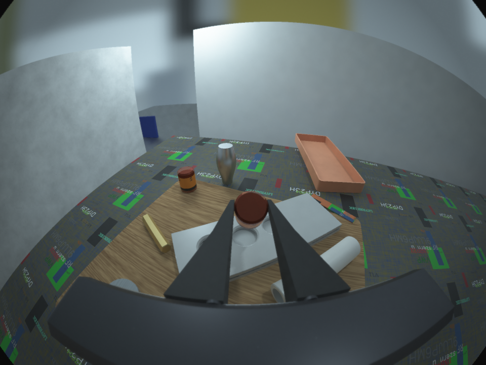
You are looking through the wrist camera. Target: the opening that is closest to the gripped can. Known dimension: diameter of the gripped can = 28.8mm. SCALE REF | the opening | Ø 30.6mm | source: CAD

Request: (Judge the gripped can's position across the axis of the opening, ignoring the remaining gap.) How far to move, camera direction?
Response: 5.4 mm away from the camera.

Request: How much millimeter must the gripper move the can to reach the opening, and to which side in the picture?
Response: 4.9 mm to the left

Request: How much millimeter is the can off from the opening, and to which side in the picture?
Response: 4.9 mm to the right

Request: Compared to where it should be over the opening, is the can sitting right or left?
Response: right

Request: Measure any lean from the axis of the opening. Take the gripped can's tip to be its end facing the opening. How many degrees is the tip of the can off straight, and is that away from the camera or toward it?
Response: 34°, away from the camera

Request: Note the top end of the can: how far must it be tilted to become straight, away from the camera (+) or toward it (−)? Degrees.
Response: 34°

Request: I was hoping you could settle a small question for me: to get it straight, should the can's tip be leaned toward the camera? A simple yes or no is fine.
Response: Yes
